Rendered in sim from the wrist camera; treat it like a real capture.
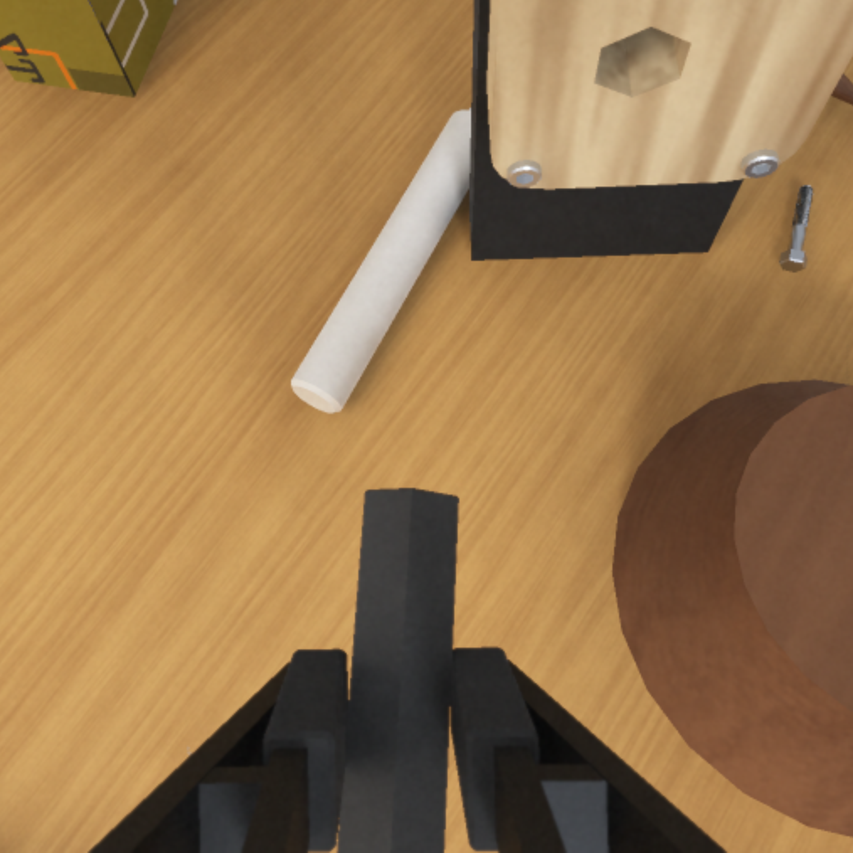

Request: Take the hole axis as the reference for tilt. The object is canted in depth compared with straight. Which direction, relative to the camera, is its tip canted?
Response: Toward the camera
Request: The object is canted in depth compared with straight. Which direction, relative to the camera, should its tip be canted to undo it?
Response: Away from the camera
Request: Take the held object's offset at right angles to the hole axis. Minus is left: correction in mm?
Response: 33 mm
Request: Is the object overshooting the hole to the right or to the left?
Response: left
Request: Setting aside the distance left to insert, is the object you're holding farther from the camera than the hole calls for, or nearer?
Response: Farther
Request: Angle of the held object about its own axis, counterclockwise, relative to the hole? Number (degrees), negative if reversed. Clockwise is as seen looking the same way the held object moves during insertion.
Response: -3
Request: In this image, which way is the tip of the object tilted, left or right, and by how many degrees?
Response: Right, 5 degrees
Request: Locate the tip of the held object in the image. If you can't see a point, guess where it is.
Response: (411, 497)
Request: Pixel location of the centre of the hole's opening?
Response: (641, 63)
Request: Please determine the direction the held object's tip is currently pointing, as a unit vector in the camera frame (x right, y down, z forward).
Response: [0.08, -0.94, 0.34]
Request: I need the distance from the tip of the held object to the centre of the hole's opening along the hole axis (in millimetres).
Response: 58 mm
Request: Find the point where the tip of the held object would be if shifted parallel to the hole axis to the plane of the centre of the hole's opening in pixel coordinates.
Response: (408, 117)
